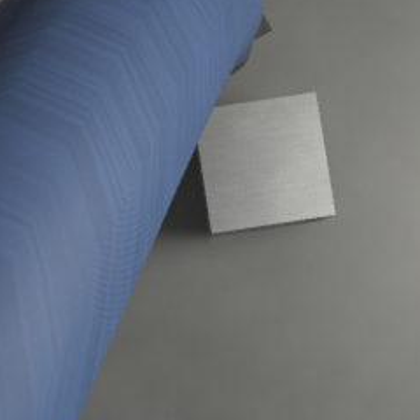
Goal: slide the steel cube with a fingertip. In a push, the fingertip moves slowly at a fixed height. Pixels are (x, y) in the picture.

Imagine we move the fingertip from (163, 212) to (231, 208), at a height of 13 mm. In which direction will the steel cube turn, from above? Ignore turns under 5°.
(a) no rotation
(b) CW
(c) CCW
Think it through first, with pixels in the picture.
In the picture, it goes mostly right.
The center of mass is at (259, 168). Projected to the push's height, it's at (257, 172).
The push's line passes below the center of mass.
Pushing right, below the center of mass, turns it counterclockwise.
Answer: c
